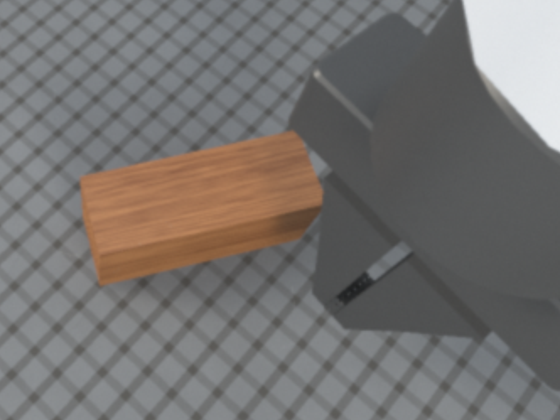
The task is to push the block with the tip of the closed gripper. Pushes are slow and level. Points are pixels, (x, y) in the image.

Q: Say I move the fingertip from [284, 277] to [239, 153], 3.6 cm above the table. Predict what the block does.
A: It slides, and turns counterclockwise by about 45° (seen from above).
